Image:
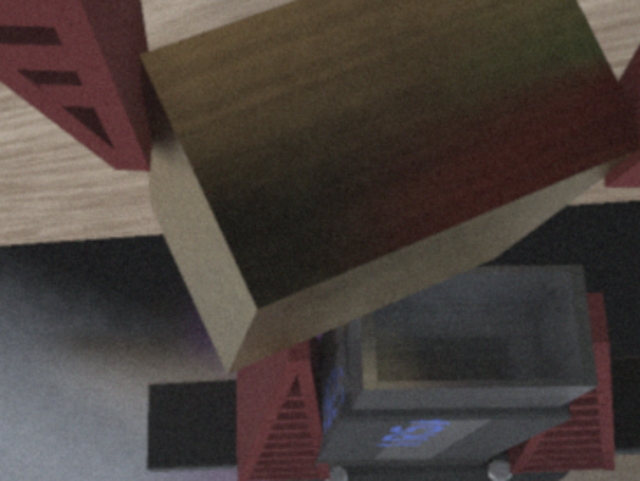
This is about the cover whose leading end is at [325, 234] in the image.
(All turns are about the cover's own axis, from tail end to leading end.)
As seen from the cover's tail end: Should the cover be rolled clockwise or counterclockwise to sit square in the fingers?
clockwise

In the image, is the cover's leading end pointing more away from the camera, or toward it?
away

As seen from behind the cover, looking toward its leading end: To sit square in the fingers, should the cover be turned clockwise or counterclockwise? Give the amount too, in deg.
clockwise, 27 degrees

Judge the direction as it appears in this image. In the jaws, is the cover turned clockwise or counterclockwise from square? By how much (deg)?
counterclockwise, 27 degrees
